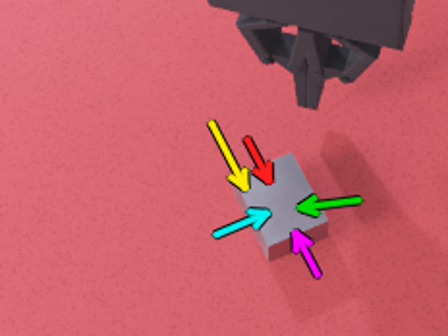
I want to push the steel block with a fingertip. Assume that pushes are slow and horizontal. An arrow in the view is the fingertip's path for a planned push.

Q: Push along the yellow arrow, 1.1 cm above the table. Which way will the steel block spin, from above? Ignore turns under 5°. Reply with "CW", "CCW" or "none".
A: CCW
